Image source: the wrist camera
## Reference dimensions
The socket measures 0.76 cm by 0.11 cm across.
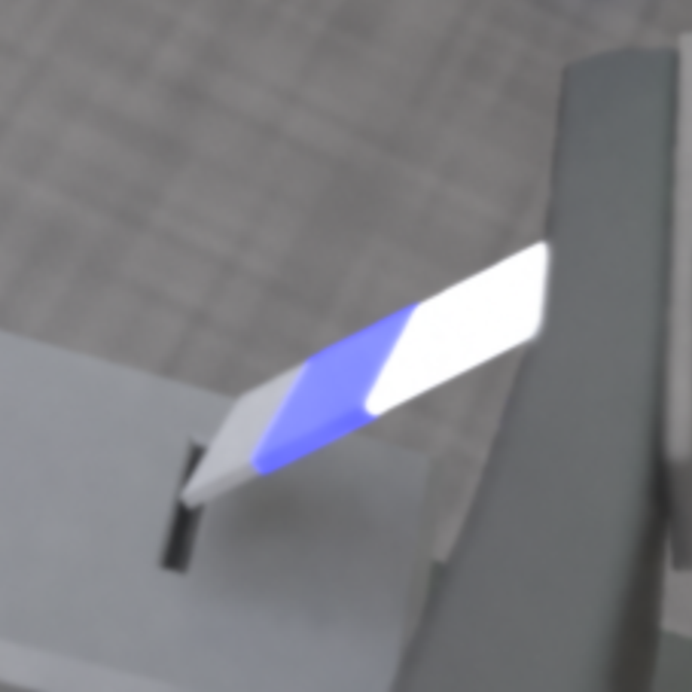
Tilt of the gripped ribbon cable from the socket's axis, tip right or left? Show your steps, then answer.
Tip at (215, 451)
10 mm back along its center line: (397, 358)
If it were straight, that would be at (287, 283)
The difference has a component of 131.3 px right
At about 24.65 px/mm, that's 131.3 / 24.65 = 5.3 mm
Its rear end leans asin(5.3 / 10) = 32° that way, so its tip points left
Final answer: left
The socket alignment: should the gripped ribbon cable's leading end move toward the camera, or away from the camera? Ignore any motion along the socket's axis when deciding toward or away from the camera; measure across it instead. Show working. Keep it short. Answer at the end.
Tip at (215, 451), socket at (192, 503)
Gap along the axis ≈ 5.1 mm
Pushed straight in, it lands at (182, 530)
Its miss has a component of 29.1 px toward the camera
Scale that way ≈ 17.05 px/mm
Offset = 29.1 / 17.05 = 1.7 mm
Final answer: away
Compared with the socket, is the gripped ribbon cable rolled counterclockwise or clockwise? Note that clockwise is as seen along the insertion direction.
clockwise
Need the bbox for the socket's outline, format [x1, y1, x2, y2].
[163, 439, 219, 570]
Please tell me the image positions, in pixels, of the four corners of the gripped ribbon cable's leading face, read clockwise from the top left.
(240, 396), (250, 407), (189, 508), (179, 497)
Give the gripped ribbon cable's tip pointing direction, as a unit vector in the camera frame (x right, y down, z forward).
[-0.84, 0.44, 0.32]
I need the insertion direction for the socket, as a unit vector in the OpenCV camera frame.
[-0.42, 0.77, 0.48]
